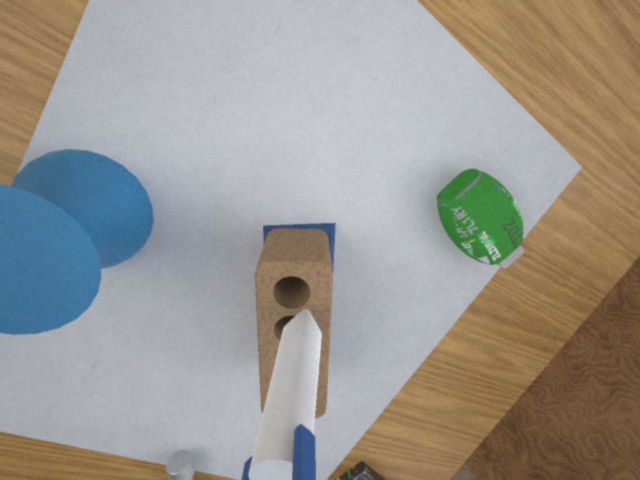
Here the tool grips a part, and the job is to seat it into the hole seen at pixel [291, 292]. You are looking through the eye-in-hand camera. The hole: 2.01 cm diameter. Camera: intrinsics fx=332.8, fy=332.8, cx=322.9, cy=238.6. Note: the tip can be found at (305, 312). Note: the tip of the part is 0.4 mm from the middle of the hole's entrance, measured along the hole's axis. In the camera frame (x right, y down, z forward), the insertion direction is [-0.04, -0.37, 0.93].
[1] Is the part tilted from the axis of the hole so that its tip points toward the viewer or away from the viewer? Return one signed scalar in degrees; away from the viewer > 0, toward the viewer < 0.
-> -4
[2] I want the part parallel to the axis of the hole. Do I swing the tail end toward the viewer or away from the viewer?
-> toward
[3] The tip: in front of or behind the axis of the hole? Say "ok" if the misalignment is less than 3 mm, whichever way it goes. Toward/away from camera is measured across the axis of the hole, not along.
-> behind
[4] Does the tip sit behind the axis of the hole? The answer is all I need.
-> yes
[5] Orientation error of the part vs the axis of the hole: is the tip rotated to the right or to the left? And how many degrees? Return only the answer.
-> right, 5°
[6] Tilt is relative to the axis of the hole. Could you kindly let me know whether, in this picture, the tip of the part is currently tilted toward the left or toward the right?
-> The tip is tilted toward the right.
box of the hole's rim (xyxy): [272, 276, 310, 308]
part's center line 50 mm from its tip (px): (293, 389)
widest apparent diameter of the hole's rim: 38 px
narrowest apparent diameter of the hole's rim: 33 px
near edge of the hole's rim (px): (292, 276)
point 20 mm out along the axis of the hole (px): (289, 314)
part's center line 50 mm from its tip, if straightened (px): (303, 383)
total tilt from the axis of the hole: 7°
